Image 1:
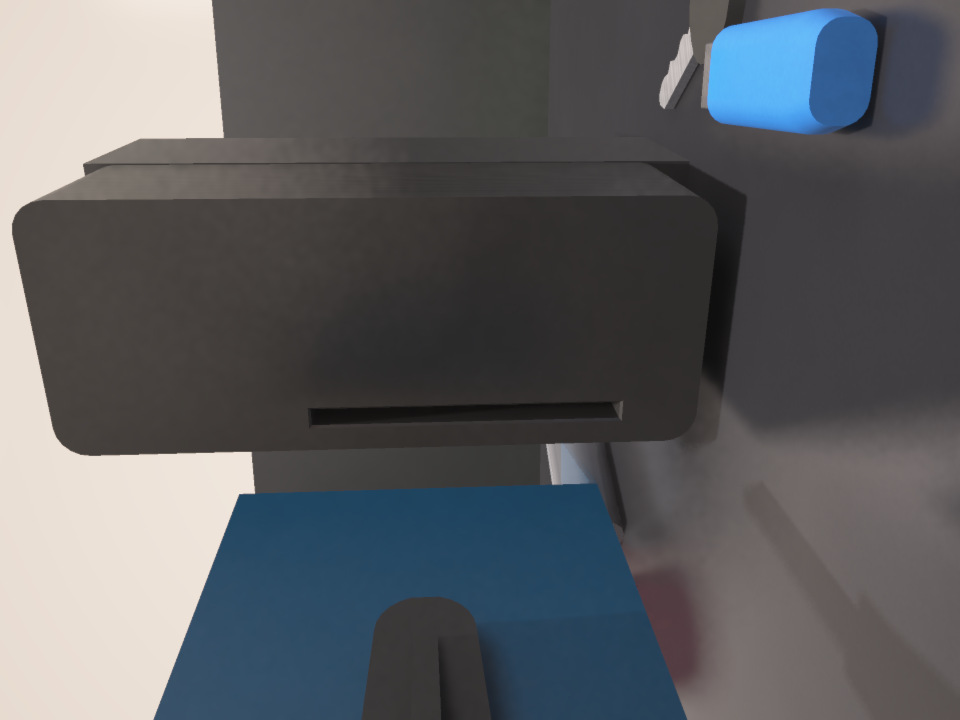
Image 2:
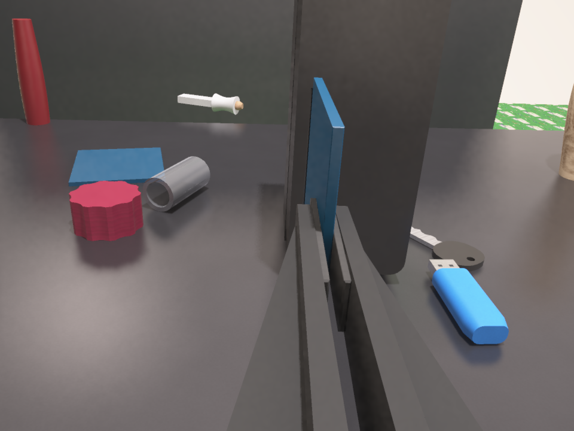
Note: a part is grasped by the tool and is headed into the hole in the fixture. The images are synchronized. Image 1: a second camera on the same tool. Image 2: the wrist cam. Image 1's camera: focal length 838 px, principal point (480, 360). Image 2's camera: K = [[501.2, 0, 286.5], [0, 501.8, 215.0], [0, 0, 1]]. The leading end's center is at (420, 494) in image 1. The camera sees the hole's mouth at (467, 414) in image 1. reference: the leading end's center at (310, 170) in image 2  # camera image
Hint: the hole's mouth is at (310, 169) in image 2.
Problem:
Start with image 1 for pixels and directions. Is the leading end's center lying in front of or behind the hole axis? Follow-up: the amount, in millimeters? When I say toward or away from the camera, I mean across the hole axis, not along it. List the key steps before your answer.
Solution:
Image 1: leading end at (420, 494), hole at (467, 414)
Image 2: leading end at (310, 170), hole at (310, 169)
Let g be the gap along the axis, d the offset away from image 1's camera, and s the offset to the right in image 1
s ≈ -9.8 mm
In image 1 it looks 13.0 mm out along the axis: 0.44 g + 0.9 d + 0.06 s = 13.0
In image 2 it looks 0.0 mm across the axis (right is positive): -0.98 d - 0.19 s = 0.0
Solving: g = 27.0 mm, d = 1.9 mm
So: 1.9 mm behind

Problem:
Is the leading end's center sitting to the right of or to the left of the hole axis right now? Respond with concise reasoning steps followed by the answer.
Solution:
Leading end at (420, 494), hole at (467, 414)
Gap along the axis ≈ 27.0 mm
Pushed straight in, it lands at (420, 425)
Its miss has a component of 47.4 px to the left
Scale that way ≈ 4.85 px/mm
Offset = 47.4 / 4.85 = 9.8 mm
So: Left
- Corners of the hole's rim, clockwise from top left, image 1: (310, 410), (620, 402), (619, 418), (311, 426)
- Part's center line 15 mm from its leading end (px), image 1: (420, 543)
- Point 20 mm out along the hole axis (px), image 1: (473, 462)
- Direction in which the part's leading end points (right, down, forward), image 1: [-0.07, -0.37, 0.92]
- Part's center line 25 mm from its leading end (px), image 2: (316, 199)
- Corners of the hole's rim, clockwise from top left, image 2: (312, 89), (321, 89), (309, 239), (301, 239)
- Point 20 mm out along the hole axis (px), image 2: (314, 188)
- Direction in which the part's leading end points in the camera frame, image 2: [-0.02, -0.43, 0.90]
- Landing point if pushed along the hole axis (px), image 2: (306, 146)
